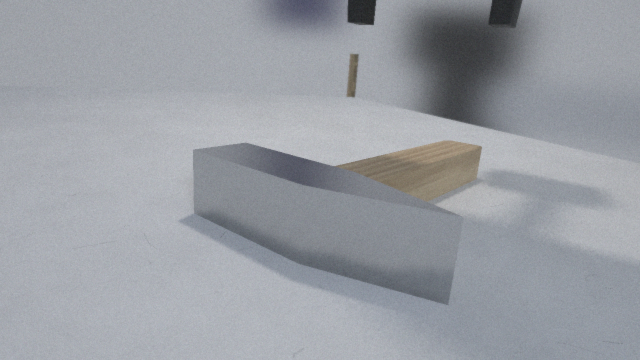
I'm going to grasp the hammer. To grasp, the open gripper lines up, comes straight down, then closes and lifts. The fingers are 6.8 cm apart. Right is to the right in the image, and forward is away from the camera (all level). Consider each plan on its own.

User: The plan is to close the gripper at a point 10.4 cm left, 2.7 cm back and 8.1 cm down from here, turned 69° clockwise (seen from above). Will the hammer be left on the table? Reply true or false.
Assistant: true

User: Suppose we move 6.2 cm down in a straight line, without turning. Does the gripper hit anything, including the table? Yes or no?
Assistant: No

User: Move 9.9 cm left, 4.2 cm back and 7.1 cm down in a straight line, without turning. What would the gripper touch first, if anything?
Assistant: The hammer

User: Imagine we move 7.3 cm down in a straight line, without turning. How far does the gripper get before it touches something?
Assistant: All the way
